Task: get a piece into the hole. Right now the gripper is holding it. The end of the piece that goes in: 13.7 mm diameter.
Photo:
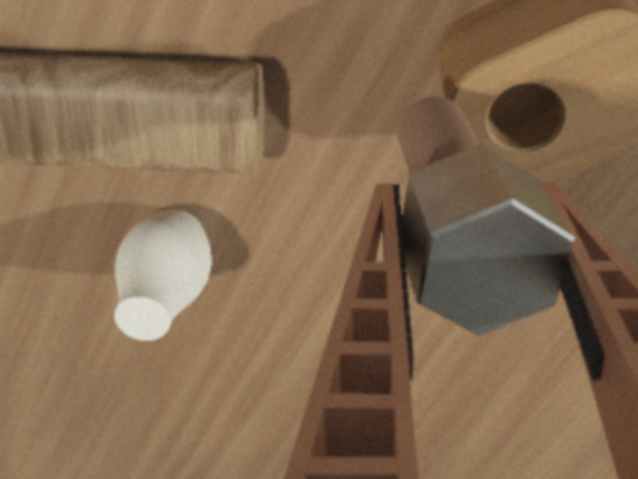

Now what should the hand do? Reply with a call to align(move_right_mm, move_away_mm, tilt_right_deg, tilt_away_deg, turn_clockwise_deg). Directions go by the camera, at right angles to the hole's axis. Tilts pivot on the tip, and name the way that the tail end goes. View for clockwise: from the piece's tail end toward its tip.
align(18.5, 6.8, -8, -2, 0)
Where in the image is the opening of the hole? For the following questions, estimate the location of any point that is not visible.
(525, 118)
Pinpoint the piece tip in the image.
(429, 123)
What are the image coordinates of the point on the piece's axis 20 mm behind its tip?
(453, 177)
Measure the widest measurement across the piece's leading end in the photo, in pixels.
49
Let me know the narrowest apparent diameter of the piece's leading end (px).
42
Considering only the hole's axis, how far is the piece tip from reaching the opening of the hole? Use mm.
4.7 mm
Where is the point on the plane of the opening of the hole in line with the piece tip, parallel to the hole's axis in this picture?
(427, 112)
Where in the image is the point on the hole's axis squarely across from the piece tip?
(529, 129)
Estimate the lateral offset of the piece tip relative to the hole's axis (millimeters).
19.7
